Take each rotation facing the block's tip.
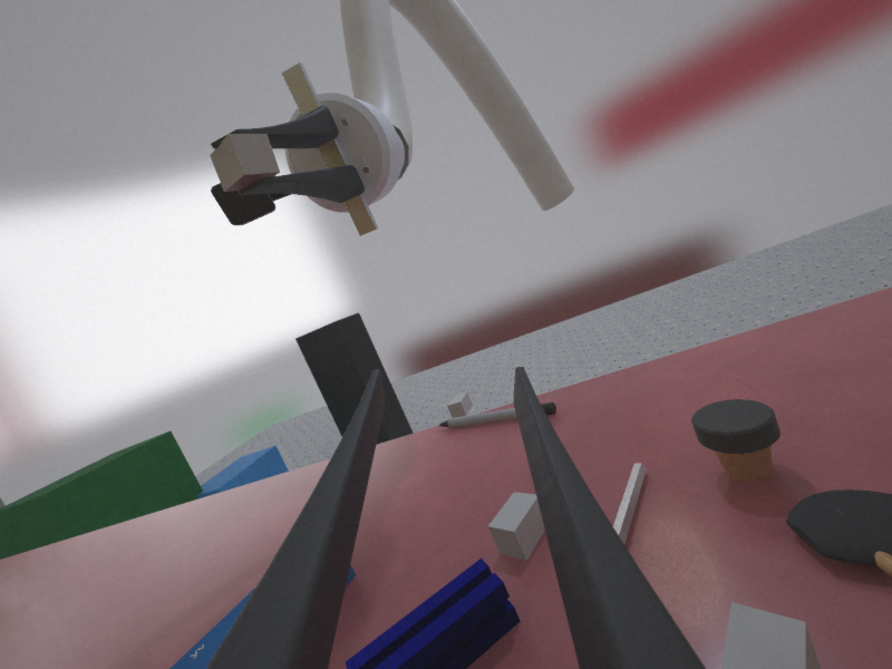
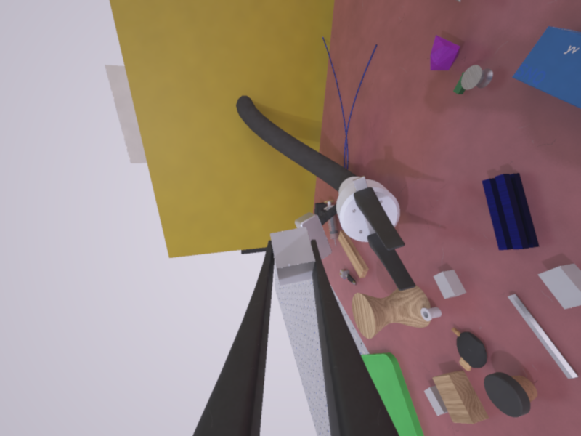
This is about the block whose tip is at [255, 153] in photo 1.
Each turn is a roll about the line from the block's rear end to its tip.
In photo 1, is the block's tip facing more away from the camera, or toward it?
Toward
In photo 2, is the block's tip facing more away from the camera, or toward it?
Away
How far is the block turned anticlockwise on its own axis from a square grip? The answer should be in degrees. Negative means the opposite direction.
-11
